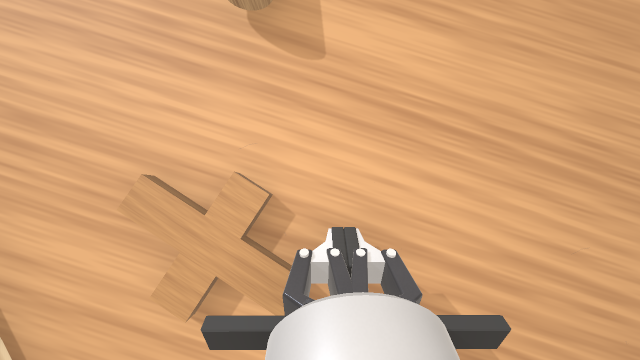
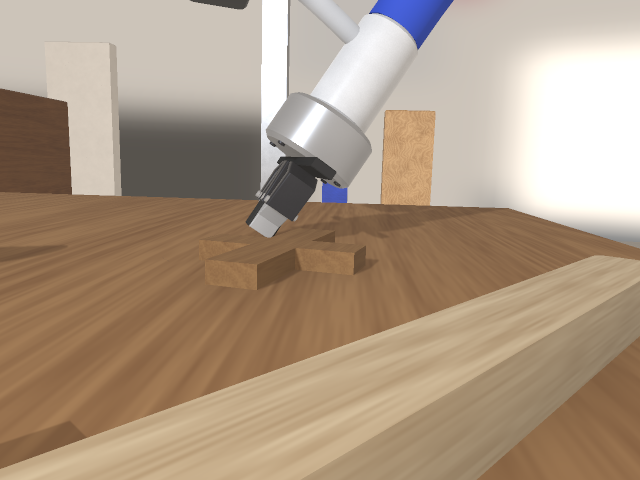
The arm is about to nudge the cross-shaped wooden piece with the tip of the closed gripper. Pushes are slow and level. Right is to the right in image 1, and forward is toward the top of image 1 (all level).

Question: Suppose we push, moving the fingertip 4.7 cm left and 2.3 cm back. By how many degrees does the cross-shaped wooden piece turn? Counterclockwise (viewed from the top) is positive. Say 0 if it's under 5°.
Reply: -34
